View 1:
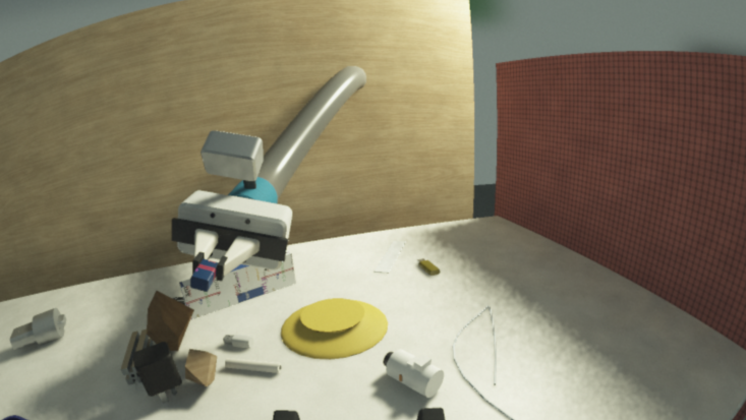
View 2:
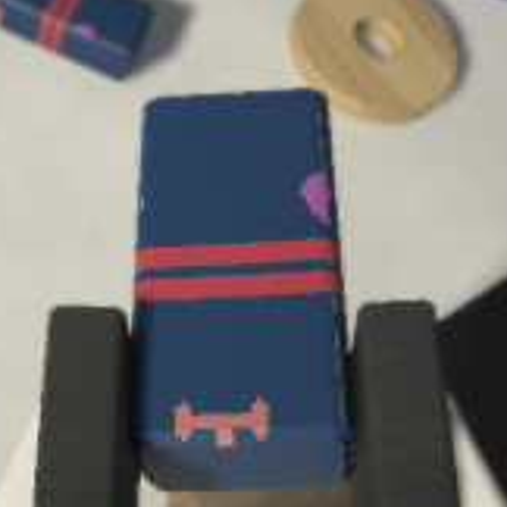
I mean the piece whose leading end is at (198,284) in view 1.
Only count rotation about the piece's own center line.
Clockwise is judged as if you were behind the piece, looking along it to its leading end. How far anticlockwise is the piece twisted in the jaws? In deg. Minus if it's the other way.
4

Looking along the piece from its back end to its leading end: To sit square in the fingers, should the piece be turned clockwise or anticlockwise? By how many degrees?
Clockwise, 4°

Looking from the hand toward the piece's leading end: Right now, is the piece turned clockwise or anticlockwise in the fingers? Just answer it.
Anticlockwise
